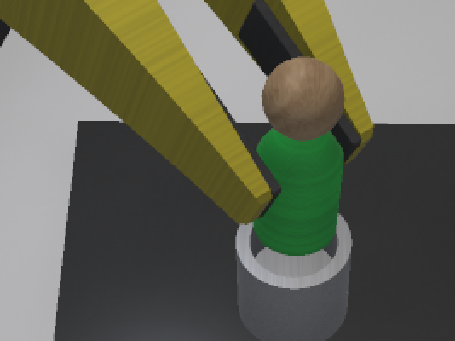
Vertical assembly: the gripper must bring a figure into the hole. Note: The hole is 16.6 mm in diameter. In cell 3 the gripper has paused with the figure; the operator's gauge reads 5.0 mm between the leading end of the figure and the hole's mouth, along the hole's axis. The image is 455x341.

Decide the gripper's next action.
Swing the figure's tail end 3° to the near side, pivoting on its bottom. Then slide it straight in.
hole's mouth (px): [293, 241]
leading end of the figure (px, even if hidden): [294, 225]
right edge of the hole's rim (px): [338, 241]
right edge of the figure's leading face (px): [334, 226]
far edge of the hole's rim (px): [294, 205]
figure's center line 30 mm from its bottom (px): [302, 110]
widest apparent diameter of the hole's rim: 88 px
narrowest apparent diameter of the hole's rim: 71 px
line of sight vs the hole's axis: 36°
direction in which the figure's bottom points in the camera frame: [-0.02, 0.61, 0.79]
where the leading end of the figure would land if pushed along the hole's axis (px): [294, 241]
